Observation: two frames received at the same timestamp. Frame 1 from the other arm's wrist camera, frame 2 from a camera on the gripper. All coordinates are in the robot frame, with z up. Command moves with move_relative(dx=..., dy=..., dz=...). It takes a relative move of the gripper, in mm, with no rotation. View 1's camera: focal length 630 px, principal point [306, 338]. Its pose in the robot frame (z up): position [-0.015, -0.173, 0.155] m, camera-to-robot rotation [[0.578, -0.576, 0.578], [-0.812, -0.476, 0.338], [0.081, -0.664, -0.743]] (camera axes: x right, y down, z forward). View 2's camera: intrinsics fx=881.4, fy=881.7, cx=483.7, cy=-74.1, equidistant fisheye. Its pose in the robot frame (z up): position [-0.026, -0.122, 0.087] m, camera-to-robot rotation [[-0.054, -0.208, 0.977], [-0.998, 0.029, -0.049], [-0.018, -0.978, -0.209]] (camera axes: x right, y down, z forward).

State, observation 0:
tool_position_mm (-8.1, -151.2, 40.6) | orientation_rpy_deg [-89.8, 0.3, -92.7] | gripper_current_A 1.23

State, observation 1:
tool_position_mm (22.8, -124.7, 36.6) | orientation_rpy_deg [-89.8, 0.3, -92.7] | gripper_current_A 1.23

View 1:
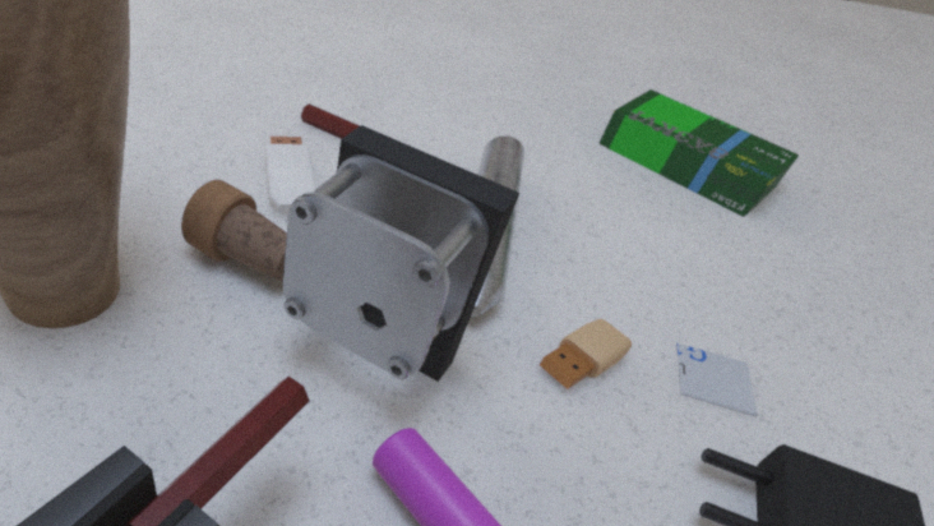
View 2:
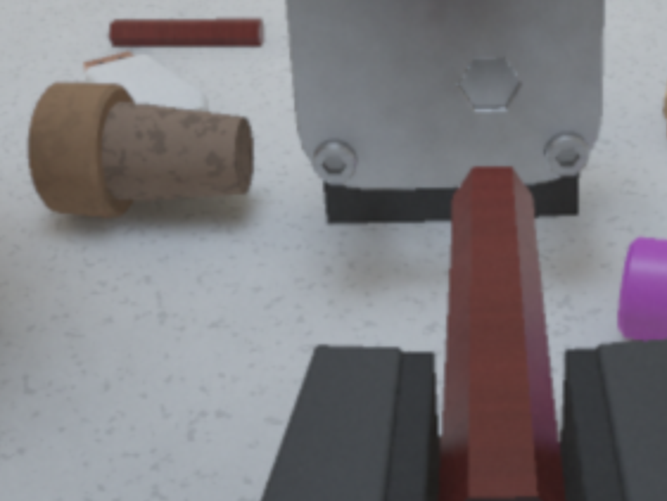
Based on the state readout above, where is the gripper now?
(22.8, -124.7, 36.6)
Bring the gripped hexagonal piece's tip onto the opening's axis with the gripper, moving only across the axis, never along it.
move_relative(dx=0.0, dy=-1.6, dz=0.7)
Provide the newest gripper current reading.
1.23 A
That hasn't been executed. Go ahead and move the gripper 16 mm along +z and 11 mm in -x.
move_relative(dx=-11.0, dy=0.0, dz=16.0)
